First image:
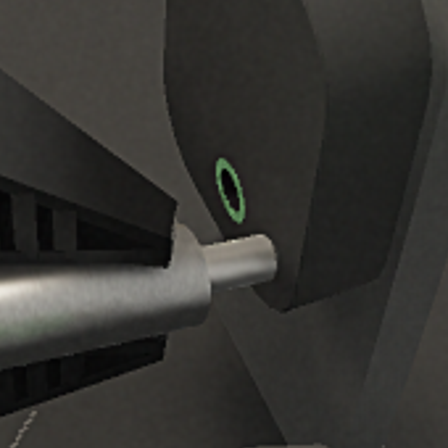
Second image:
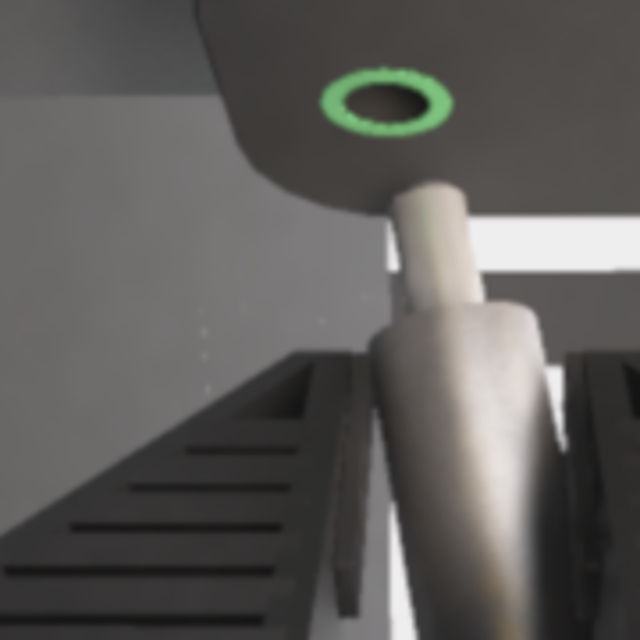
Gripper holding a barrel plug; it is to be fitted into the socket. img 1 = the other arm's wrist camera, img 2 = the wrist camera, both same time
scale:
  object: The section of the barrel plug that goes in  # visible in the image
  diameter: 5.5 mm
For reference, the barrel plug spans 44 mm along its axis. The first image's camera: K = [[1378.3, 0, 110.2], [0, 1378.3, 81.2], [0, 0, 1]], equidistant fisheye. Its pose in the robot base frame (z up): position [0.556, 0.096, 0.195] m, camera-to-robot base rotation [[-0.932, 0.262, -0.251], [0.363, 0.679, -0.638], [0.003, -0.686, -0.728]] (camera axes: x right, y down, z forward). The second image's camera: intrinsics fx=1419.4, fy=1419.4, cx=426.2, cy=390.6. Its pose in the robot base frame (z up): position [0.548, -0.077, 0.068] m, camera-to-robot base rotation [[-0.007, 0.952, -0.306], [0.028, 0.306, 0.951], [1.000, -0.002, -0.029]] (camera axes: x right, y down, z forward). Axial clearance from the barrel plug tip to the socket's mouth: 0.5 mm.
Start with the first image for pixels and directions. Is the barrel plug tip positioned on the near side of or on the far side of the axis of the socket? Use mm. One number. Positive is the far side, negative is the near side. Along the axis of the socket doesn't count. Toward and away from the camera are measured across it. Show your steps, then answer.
The first image: leading end at [270, 256], socket at [230, 190]
The second image: leading end at [423, 194], socket at [386, 103]
Let g be the gap along the axis, d the offset away from the first image's camera, and s the offset downward in the first image
s ≈ 9.0 mm
In the first image it looks -2.2 mm out along the axis: 0.95 g + 0.31 d - 0.01 s = -2.2
In the second image it looks 2.8 mm across the axis (right is positive): -0.87 d - 0.5 s = 2.8
Solving: g = 0.5 mm, d = -8.4 mm
=> -8.4

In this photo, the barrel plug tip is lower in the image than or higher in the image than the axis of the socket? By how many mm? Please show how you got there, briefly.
Leading end at [270, 256], socket at [230, 190]
Gap along the axis ≈ 0.5 mm
Pushed straight in, it lands at [274, 254]
Its miss has a component of 74.9 px toward the bottom of the picture
Scale that way ≈ 8.32 px/mm
Offset = 74.9 / 8.32 = 9.0 mm
=> 9.0 mm lower

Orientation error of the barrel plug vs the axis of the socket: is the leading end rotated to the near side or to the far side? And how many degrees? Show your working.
If it were straight, the barrel plug would be seen about 71° from end-on
It's seen about 63° from end-on
Its back end leans 71 - 63 = 8° to the near side, so its leading end points to the far side
=> 8 degrees to the far side
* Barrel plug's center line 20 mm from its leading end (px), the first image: [113, 290]
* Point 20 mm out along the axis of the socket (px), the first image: [77, 237]
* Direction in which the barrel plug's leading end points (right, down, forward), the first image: [0.92, -0.14, 0.38]
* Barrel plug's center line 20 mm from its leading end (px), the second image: [474, 459]
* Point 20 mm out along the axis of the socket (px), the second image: [381, 403]
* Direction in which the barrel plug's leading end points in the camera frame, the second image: [-0.17, -0.94, 0.31]
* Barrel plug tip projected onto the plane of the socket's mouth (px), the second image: [424, 188]

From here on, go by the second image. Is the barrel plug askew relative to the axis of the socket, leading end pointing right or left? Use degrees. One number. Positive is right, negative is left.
-10

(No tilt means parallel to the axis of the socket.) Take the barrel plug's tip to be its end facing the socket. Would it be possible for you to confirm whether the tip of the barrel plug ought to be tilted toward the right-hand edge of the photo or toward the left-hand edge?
It ought to be tilted toward the right-hand edge.

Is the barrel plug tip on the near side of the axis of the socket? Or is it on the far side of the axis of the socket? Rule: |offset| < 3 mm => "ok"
Far side

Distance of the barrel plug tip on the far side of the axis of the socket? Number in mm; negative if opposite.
12.0
